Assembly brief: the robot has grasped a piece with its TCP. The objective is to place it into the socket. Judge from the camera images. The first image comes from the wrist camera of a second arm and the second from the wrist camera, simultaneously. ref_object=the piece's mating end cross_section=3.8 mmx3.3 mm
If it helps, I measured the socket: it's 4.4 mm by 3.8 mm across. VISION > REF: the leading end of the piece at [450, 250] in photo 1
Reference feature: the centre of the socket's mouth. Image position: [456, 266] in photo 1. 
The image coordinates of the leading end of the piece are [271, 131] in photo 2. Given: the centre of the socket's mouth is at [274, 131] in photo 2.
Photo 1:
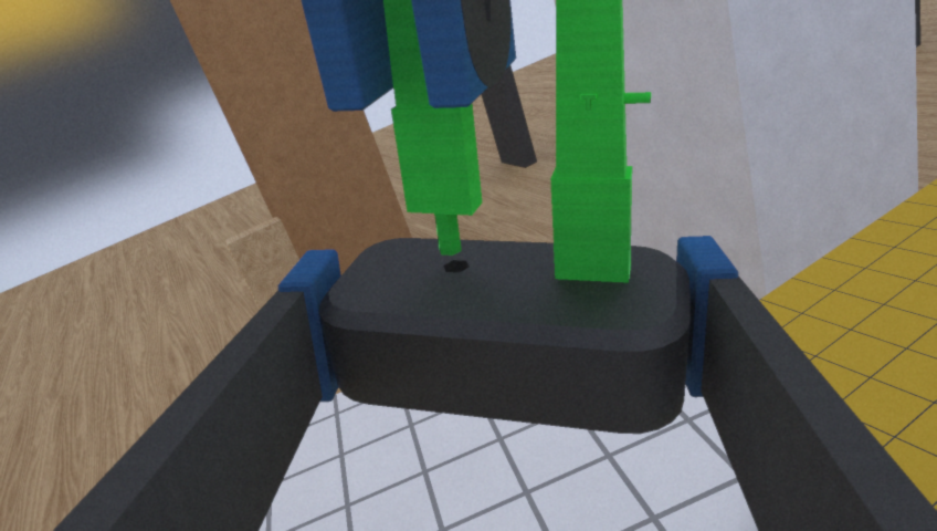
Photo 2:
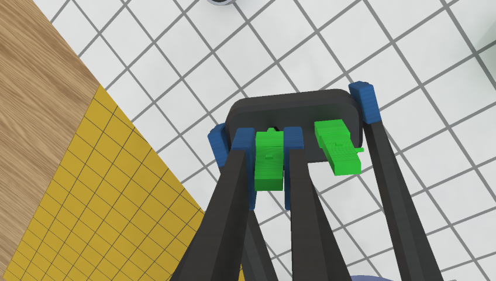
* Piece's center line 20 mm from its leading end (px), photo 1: [434, 126]
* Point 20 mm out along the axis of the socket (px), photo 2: [274, 150]

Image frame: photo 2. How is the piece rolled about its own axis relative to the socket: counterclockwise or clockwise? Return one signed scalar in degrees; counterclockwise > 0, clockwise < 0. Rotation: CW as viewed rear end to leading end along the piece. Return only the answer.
-4
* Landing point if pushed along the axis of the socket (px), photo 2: [271, 129]

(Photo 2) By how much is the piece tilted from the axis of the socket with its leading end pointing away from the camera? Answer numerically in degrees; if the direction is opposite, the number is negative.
+1

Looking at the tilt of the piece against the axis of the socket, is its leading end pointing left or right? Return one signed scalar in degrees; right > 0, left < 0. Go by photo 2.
+1

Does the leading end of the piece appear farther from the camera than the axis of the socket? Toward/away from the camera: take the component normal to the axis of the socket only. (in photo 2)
No

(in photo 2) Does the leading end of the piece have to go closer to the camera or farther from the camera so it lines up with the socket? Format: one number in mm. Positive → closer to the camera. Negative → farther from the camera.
-1
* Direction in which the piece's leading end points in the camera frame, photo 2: [0.08, -0.33, 0.94]
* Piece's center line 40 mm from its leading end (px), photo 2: [269, 174]
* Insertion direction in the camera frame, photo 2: [0.07, -0.36, 0.93]
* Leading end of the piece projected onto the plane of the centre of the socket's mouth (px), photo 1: [452, 263]
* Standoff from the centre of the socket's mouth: 2 mm
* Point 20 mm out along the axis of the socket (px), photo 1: [440, 144]
